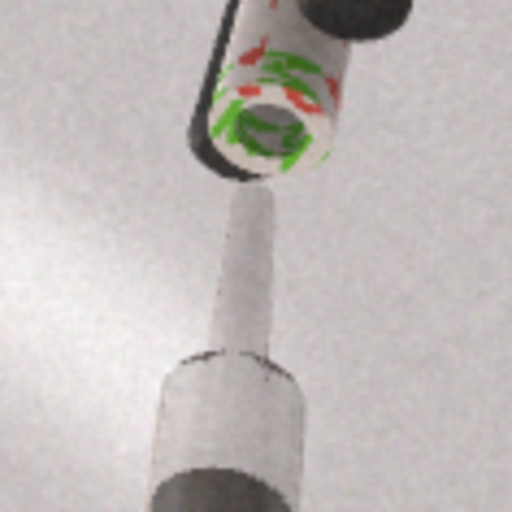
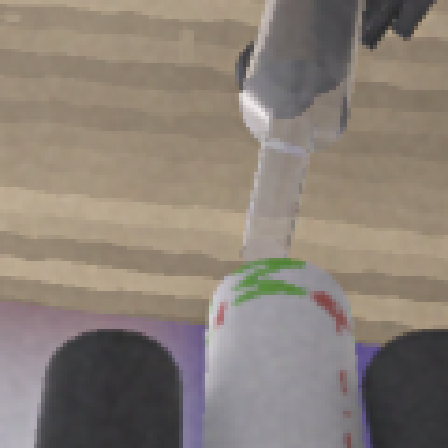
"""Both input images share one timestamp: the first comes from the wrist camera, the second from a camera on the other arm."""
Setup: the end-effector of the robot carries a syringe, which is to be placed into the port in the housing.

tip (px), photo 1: (253, 201)
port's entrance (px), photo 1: (270, 131)
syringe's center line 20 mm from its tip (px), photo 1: (237, 359)
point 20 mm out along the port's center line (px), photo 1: (233, 290)
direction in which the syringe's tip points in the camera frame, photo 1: [0.17, -0.55, 0.82]
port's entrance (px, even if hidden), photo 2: (279, 318)
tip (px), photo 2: (264, 255)
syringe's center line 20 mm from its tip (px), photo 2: (289, 132)
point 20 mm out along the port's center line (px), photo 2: (275, 184)
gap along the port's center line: 8.1 mm
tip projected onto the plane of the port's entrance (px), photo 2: (265, 314)
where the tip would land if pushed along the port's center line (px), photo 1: (267, 140)

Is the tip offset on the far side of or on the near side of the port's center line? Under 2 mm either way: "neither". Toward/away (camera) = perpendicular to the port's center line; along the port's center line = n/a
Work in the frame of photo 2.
neither

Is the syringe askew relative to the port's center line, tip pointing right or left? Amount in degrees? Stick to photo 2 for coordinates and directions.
8.0 degrees left

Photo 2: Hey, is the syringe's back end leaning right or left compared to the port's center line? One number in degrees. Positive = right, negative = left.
+8.0

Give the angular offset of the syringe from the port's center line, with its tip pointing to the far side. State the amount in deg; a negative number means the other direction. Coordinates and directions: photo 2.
+2.0

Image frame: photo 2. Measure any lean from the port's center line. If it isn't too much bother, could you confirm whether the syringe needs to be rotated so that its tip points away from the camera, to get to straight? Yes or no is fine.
No

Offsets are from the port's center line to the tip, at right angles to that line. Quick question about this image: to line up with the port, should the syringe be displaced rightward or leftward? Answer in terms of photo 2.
It should be displaced rightward.

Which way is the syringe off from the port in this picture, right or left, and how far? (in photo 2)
Left, 1.2 mm
